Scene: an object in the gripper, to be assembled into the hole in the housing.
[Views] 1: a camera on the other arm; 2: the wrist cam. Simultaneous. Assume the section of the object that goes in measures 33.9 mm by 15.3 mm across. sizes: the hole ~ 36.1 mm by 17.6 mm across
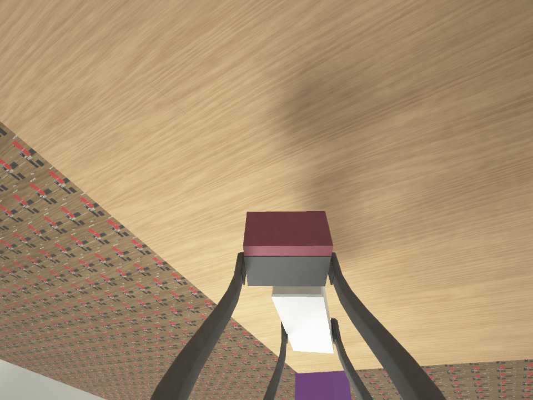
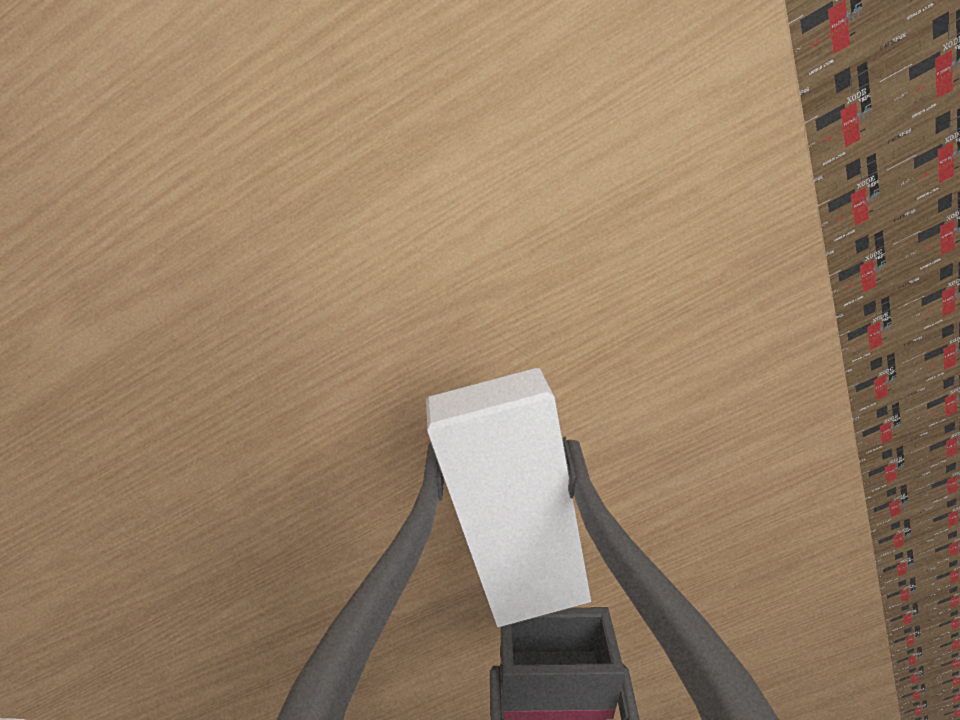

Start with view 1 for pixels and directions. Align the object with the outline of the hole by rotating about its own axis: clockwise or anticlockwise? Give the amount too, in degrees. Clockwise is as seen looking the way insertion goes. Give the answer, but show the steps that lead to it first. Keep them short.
Across its leading end, its midline runs from (274,285) to (321,285)
Matched to the hole, that would run from (273,288) to (320,282)
So it's rolled about 7° anticlockwise
Answer: 7 degrees clockwise
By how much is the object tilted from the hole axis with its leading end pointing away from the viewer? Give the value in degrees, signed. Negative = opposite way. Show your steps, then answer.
Leading end at (297,285)
50 mm back along its center line: (307,320)
If it were straight, that would be at (293,321)
The difference has a component of 1.7 px away from the viewer
At about 1.26 px/mm, that's 1.7 / 1.26 = 1.3 mm
Its tail end leans asin(1.3 / 50) = 1° that way, so its leading end points toward the viewer
Answer: -1
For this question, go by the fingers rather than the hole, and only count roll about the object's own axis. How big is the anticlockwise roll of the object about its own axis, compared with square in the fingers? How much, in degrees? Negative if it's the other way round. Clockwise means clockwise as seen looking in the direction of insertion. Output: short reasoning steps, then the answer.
Across its leading end, its midline runs from (274,285) to (321,285)
Square in the fingers, that would run from (273,288) to (320,282)
So it's rolled about 7° anticlockwise
Answer: 7
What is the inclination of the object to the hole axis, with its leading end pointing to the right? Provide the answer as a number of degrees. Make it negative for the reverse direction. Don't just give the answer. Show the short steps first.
Leading end at (297,285)
50 mm back along its center line: (307,320)
If it were straight, that would be at (293,321)
The difference has a component of 13.3 px to the right
At about 1.29 px/mm, that's 13.3 / 1.29 = 10.3 mm
Its tail end leans asin(10.3 / 50) = 12° that way, so its leading end points to the left
Answer: -12
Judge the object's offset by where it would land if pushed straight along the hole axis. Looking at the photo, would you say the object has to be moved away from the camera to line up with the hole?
No
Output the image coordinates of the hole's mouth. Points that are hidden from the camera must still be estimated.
(285,268)
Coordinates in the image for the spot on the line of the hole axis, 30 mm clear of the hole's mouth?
(284,295)
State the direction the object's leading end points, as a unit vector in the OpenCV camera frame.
[-0.23, -0.76, -0.61]
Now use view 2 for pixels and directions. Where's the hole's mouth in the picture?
(559,638)
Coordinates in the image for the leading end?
(539,596)
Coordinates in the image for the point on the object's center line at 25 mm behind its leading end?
(527,552)
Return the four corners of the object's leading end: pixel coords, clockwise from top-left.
(495,592), (575,570), (587,601), (501,625)
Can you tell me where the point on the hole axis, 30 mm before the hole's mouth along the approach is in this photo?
(565,589)
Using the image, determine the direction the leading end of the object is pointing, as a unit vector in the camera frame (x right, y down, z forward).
[0.22, 0.85, 0.48]
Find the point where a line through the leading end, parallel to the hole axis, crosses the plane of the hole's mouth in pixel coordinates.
(536,631)
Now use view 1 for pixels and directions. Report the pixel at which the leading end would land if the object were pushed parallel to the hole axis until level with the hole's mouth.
(298,264)
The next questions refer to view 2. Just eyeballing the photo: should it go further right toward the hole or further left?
It should go further right.
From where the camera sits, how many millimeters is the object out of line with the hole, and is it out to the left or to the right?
8.6 mm, to the left
